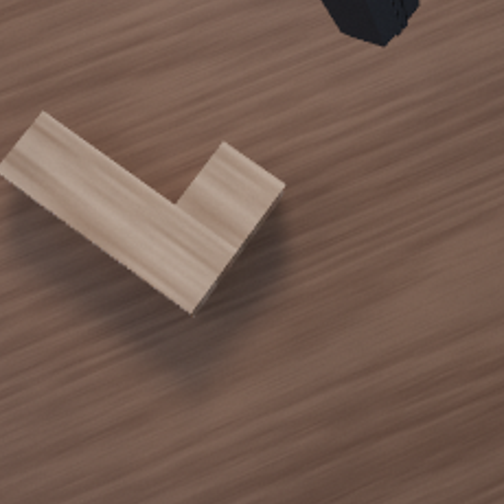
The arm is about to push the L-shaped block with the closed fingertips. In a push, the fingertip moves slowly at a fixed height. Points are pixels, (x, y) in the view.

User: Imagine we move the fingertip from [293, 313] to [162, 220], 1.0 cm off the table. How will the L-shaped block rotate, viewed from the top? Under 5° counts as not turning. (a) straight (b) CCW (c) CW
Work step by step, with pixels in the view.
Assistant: In the view, it goes mostly left.
The center of mass is at [147, 211].
The push's line passes through the center of mass.
Pushing left, through the center of mass, slides it with almost no turn.
Answer: a
